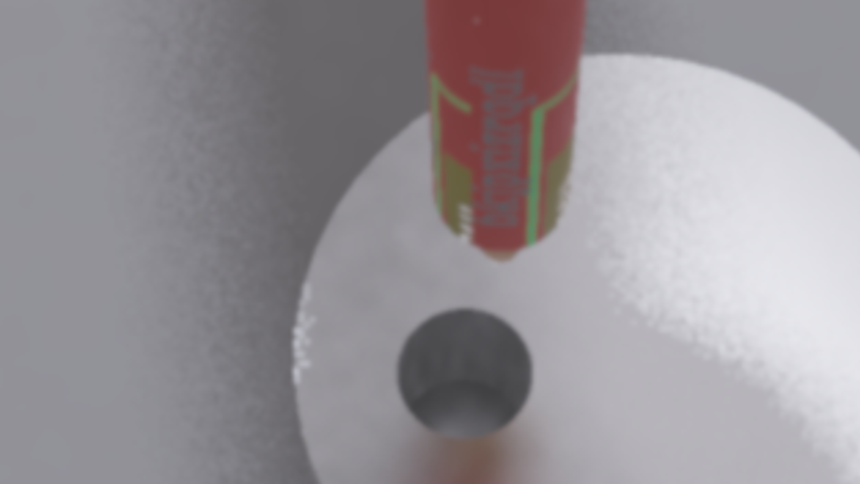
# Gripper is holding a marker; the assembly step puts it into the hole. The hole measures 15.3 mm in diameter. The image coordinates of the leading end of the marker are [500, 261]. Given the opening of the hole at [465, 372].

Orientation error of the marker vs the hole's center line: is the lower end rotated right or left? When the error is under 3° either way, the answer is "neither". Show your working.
Lower end at [500, 261]
50 mm back along its center line: [504, 27]
If it were straight, that would be at [515, 45]
The difference has a component of 12.0 px left
At about 12.09 px/mm, that's 12.0 / 12.09 = 1.0 mm
Its rear end leans asin(1.0 / 50) = 1° that way, so its lower end points right
Answer: neither
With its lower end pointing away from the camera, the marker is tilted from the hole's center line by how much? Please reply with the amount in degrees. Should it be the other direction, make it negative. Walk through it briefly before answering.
If it were straight, the marker would be seen about 21° from end-on
It's seen about 23° from end-on
Its rear end leans 23 - 21 = 2° farther from the camera, so its lower end points closer to the camera
Answer: -2
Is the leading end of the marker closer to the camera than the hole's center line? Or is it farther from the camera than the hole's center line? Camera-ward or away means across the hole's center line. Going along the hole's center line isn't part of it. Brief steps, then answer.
Lower end at [500, 261], hole at [465, 372]
Gap along the axis ≈ 23.9 mm
Pushed straight in, it lands at [495, 337]
Its miss has a component of 36.5 px farther from the camera
Scale that way ≈ 8.49 px/mm
Offset = 36.5 / 8.49 = 4.3 mm
Answer: Farther
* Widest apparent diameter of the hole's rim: 137 px
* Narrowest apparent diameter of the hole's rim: 130 px
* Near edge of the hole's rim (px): [461, 438]
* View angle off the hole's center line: 18°
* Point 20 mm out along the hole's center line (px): [467, 312]
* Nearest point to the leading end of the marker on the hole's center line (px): [467, 299]
